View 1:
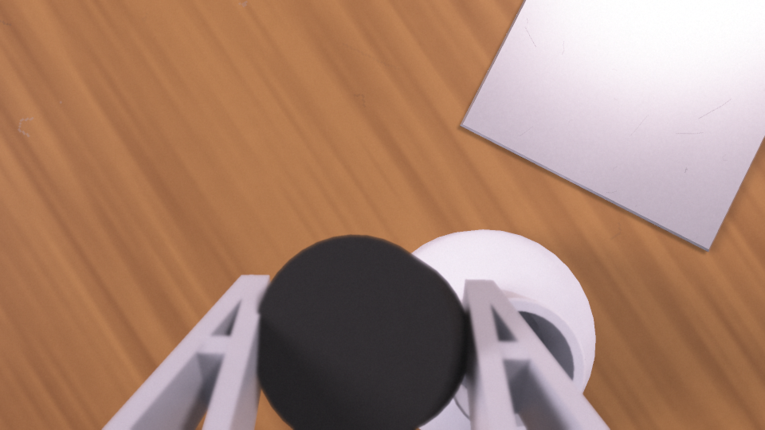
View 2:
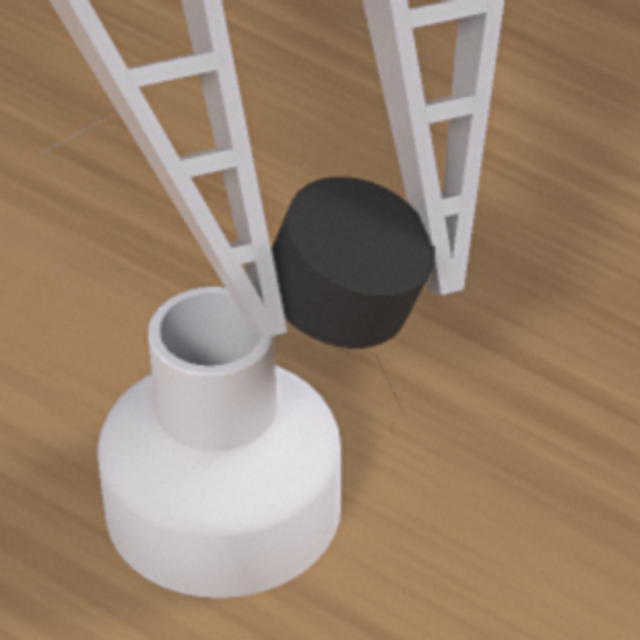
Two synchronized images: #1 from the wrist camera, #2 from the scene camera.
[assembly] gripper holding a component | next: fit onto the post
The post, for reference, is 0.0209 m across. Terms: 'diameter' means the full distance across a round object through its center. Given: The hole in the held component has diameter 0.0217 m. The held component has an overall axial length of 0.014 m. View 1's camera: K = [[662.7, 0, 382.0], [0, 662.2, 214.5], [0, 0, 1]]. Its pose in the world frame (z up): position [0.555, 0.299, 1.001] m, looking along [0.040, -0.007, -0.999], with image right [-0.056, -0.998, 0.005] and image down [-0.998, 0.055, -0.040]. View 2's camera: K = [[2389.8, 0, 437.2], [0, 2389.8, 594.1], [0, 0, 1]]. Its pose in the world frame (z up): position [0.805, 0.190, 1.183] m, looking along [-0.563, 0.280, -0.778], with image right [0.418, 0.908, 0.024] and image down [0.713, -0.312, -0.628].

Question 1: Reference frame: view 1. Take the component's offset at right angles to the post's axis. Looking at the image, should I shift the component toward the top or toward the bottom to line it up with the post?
Shift it toward the bottom of the image.
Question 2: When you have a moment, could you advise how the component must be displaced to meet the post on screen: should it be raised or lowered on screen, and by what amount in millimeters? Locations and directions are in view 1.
Lowered, 5.0 mm
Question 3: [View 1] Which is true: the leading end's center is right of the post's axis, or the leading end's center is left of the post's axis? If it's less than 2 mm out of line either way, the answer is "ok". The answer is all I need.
left
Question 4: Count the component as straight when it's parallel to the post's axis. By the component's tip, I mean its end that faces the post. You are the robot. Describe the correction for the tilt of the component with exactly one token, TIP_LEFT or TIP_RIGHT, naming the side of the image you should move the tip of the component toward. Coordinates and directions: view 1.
TIP_LEFT
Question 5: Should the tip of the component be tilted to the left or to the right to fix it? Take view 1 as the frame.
The tip should be tilted to the left.
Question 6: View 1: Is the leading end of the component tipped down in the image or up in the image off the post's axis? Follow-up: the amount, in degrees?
down, 10°
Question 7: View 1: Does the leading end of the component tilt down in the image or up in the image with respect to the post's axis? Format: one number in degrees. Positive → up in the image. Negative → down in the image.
-10
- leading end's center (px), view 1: [379, 341]
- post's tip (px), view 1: [516, 368]
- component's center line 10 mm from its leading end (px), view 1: [358, 339]
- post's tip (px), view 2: [211, 329]
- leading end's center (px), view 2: [336, 290]
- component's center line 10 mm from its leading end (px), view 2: [355, 250]
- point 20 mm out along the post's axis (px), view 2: [204, 239]
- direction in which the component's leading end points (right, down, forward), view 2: [-0.34, 0.55, 0.77]
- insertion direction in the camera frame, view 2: [-0.02, 0.63, 0.78]
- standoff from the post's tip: 6.7 mm
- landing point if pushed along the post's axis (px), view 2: [336, 319]
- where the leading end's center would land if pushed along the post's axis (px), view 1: [379, 334]
